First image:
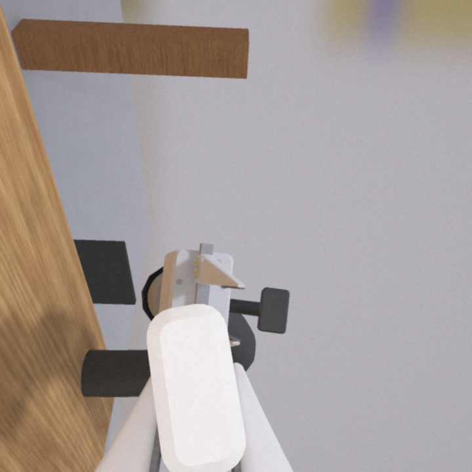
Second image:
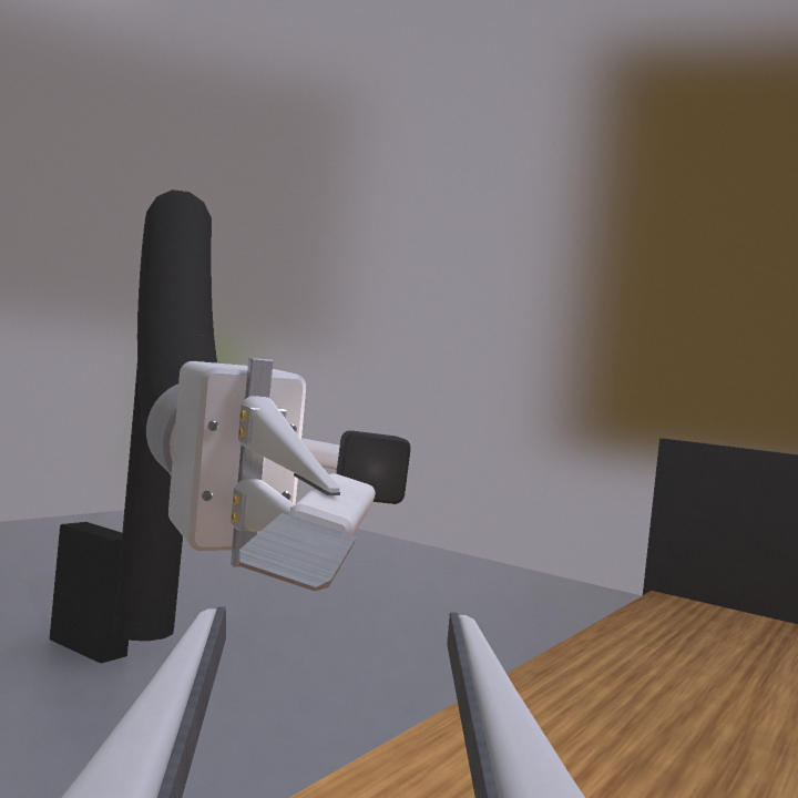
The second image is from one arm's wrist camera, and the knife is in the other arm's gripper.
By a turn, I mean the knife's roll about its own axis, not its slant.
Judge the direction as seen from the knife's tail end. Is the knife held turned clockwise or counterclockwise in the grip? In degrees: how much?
12 degrees counterclockwise
